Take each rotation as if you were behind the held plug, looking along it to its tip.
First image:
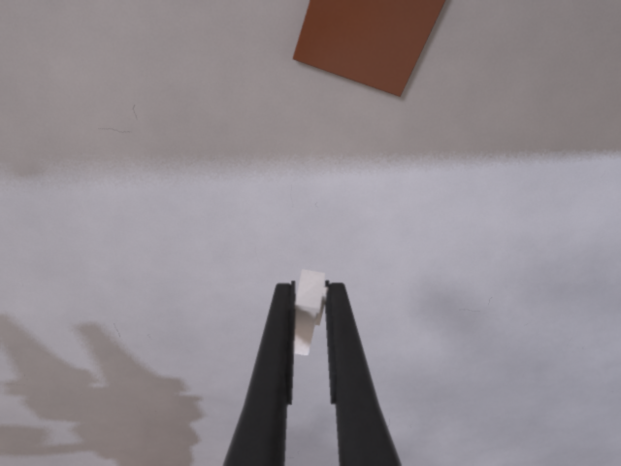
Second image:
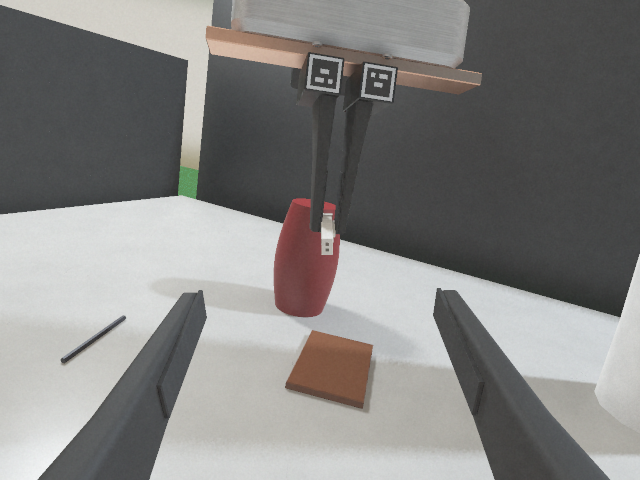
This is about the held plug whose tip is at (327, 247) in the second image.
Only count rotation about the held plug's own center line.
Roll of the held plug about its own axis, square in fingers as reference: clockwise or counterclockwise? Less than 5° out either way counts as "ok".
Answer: clockwise
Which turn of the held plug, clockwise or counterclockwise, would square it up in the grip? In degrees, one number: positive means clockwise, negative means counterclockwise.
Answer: -8.3
